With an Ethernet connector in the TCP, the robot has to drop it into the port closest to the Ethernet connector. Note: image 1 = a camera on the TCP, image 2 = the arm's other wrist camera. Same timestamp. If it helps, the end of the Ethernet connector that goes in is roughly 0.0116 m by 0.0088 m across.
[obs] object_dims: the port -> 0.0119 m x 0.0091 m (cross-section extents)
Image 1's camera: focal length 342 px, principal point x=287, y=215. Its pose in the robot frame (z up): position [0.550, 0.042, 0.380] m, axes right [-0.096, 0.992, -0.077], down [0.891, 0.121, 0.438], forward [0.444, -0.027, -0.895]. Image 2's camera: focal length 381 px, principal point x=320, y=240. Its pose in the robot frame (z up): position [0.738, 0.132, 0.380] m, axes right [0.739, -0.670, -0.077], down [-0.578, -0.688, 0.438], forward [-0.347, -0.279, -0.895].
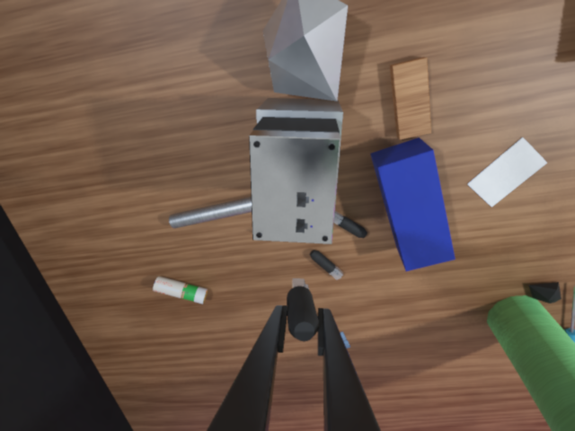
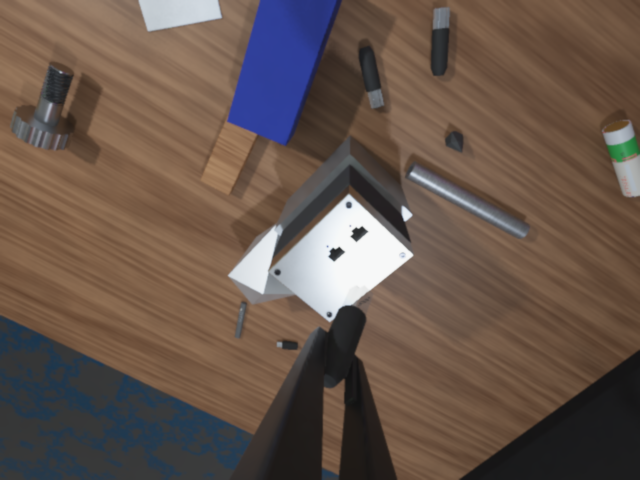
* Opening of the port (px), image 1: x=300, y=225
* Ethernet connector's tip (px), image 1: x=297, y=288
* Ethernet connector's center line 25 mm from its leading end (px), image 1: x=300, y=306
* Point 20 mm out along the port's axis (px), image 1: x=299, y=238
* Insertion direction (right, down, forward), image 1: [0.08, -0.44, 0.90]
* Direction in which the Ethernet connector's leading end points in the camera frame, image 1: [-0.02, -0.15, 0.99]
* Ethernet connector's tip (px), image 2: x=360, y=294
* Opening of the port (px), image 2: x=359, y=234
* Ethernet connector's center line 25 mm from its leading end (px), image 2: x=345, y=331
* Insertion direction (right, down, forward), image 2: [0.08, -0.44, 0.90]
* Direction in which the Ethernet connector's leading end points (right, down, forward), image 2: [0.35, -0.55, 0.76]
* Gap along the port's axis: 74 mm
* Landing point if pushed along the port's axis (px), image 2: x=358, y=231
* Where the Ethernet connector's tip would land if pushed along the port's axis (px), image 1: x=302, y=227
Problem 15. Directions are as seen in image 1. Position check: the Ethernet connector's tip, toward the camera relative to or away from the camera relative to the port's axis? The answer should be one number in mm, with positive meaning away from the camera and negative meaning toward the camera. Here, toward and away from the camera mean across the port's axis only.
1
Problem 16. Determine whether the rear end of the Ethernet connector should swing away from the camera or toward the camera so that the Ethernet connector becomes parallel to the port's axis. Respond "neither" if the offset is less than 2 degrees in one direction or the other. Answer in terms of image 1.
Away
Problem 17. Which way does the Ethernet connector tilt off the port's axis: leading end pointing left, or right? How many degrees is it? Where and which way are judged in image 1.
4.5 degrees left
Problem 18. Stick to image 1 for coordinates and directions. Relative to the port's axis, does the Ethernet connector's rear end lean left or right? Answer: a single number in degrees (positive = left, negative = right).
-4.5
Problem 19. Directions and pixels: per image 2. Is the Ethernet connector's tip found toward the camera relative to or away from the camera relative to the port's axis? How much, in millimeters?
2 mm toward
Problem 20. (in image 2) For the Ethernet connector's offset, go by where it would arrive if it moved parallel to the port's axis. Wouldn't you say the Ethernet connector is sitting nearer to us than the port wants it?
Yes
